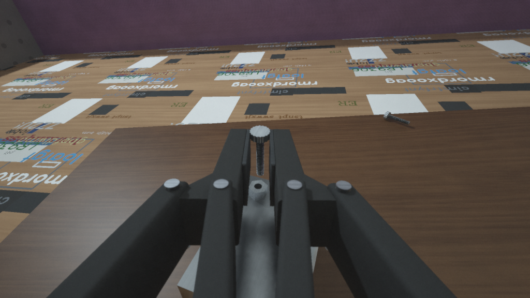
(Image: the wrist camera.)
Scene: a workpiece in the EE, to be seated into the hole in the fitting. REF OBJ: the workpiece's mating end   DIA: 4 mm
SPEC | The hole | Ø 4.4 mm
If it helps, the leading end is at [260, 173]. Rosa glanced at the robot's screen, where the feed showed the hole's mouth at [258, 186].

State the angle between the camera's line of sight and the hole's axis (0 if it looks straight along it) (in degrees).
44°
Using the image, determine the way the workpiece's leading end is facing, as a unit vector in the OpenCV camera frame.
[0.00, 0.79, 0.61]
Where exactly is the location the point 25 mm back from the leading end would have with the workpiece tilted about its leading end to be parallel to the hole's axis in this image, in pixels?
[260, 134]
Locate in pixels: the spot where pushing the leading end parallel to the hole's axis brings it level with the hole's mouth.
[260, 186]
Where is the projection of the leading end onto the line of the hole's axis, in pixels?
[258, 172]
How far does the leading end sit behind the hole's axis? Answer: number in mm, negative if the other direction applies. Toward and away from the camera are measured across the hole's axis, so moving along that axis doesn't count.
-0.5
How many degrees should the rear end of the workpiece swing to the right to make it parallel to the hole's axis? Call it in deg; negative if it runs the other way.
0
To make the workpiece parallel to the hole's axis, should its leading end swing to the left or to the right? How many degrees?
0°
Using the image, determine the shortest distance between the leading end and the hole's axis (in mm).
1.3 mm
